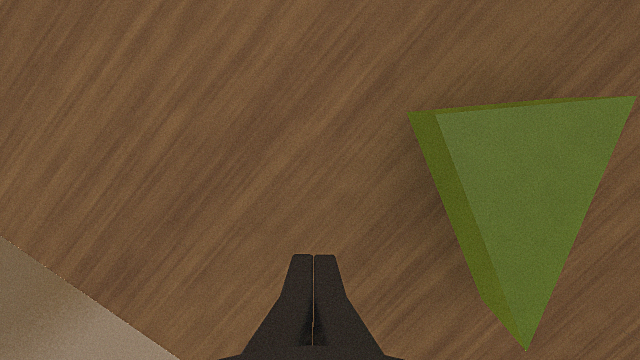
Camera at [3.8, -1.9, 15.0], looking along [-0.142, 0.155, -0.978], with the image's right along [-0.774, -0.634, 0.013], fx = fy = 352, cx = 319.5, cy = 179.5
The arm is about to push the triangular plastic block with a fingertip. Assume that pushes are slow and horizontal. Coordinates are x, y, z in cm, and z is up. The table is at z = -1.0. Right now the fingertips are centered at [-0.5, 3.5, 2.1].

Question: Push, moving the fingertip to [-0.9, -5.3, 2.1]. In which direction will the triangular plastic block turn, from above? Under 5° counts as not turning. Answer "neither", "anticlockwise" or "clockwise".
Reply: clockwise

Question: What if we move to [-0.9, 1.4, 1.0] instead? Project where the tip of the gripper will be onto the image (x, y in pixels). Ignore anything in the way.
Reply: [352, 237]

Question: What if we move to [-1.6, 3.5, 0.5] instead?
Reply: [332, 277]

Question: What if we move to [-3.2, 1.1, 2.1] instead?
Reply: [404, 276]
